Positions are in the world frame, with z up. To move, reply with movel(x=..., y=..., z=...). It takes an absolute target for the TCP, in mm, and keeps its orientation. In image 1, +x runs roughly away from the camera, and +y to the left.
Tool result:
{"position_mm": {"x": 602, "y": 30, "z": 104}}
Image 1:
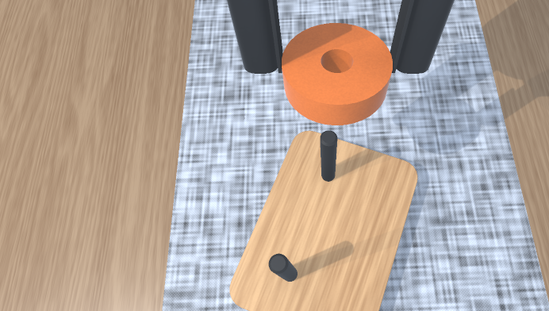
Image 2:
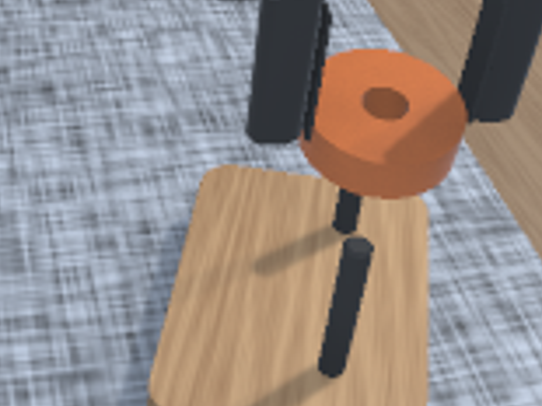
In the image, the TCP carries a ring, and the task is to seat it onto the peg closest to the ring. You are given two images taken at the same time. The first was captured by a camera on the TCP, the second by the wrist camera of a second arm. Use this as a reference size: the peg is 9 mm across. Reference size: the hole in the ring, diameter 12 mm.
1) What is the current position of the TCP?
{"x": 602, "y": 30, "z": 104}
